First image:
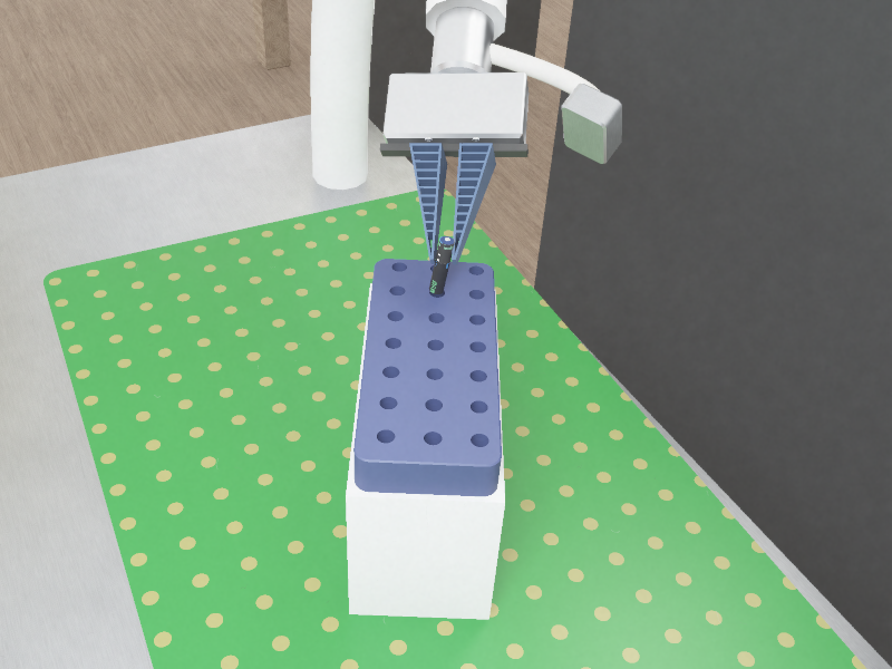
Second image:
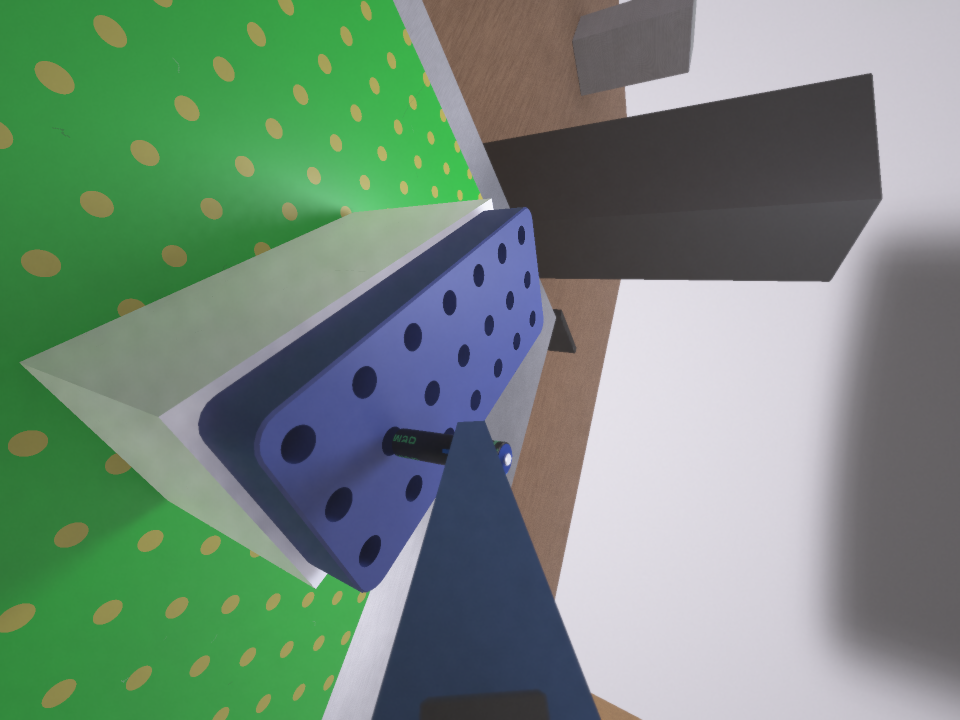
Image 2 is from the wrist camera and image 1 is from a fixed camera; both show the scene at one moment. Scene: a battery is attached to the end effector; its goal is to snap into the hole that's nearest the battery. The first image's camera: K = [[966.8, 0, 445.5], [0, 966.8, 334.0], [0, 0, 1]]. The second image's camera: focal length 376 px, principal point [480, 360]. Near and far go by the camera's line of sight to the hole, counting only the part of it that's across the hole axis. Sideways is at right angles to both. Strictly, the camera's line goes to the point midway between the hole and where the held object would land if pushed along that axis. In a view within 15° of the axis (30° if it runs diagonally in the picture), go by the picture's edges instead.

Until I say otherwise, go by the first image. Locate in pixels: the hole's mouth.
[437, 292]

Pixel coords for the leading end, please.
[436, 290]

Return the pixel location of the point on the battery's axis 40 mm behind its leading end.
[446, 245]

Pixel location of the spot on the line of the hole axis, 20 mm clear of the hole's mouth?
[438, 270]

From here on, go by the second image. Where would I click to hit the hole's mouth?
[392, 441]

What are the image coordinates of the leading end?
[401, 442]

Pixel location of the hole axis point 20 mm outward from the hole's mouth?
[436, 453]

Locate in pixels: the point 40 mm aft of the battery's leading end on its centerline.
[494, 457]

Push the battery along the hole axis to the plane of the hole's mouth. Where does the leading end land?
[394, 440]

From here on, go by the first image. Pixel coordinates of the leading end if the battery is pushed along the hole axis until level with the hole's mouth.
[436, 293]

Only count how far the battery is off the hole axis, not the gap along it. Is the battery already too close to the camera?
Yes

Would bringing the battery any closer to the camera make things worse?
Yes

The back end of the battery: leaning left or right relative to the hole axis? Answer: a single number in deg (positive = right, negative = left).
+7

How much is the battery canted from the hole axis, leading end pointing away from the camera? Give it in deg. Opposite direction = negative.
0

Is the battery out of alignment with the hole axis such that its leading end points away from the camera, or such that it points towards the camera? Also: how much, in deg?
0 deg

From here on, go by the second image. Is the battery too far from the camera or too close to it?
Too far from the camera, by 1.4 mm.

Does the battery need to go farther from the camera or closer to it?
Closer to the camera, by 1.4 mm.
